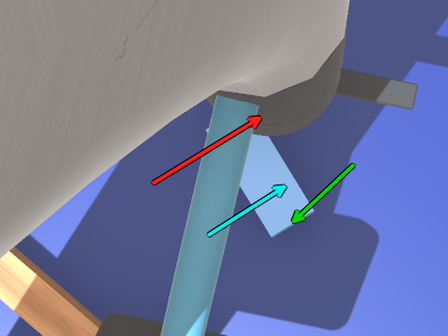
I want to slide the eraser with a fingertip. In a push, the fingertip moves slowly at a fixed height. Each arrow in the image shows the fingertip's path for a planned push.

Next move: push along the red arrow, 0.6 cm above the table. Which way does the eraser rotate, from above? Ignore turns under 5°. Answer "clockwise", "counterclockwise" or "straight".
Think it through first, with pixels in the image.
The push goes from (153, 183) to (259, 118).
In the image, it goes mostly right.
The center of mass is at (260, 171).
The push's line passes above the center of mass.
Pushing right, above the center of mass, turns it clockwise.
Answer: clockwise
